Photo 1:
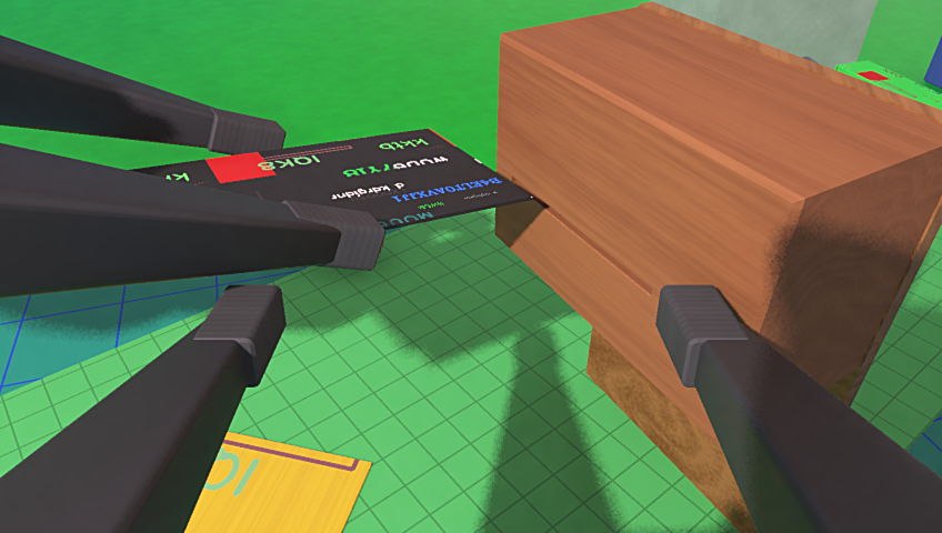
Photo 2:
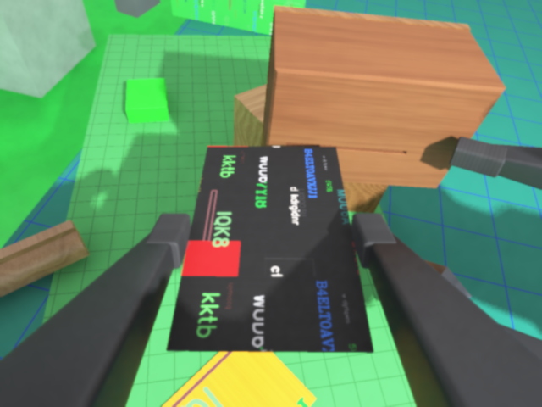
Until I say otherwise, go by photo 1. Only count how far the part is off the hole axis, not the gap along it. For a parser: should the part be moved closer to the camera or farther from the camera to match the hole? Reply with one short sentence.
It should be moved closer to the camera.
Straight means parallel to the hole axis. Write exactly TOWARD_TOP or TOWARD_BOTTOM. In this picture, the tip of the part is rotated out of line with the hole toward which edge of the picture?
TOWARD_BOTTOM
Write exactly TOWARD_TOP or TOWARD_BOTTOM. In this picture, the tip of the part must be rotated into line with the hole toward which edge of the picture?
TOWARD_TOP
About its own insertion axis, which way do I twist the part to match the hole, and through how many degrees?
Clockwise, through 5.2 degrees.
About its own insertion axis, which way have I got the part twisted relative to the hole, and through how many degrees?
Counterclockwise, through 5.2 degrees.
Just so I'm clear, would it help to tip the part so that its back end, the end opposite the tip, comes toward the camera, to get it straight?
No
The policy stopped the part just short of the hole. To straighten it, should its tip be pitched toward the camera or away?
Its tip should be pitched toward the camera.
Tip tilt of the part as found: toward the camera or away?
As found, the tip is tilted 3.1° away from the camera.
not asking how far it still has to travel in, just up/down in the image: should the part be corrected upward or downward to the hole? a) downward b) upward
a
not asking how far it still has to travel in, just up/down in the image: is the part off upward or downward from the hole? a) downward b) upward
b
